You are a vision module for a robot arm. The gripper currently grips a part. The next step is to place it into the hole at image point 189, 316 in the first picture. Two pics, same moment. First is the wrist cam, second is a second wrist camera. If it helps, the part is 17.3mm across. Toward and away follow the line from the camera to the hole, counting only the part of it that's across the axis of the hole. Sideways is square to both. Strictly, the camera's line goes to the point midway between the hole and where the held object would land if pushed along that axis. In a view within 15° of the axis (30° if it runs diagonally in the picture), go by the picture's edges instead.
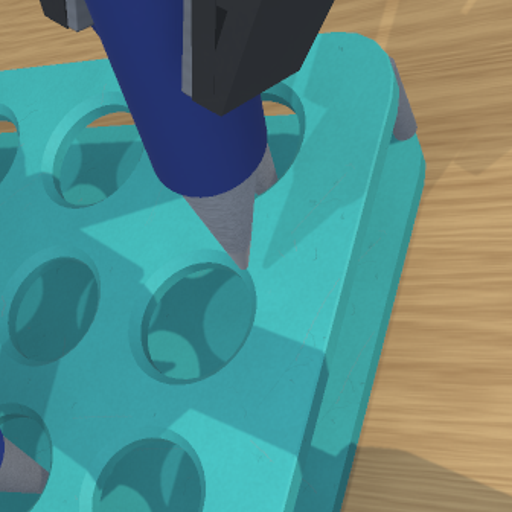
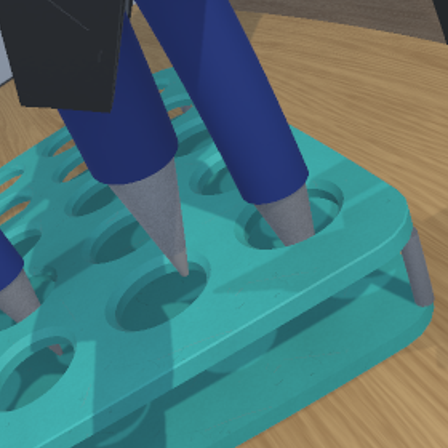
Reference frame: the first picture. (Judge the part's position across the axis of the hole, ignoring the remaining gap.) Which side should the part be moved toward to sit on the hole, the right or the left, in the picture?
left
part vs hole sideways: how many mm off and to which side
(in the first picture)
13.9 mm, right
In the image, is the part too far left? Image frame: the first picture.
No
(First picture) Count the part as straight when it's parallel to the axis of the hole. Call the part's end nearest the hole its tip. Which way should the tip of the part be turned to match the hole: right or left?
Right
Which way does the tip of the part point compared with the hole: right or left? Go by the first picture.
Left
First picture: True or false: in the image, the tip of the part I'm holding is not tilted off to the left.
False
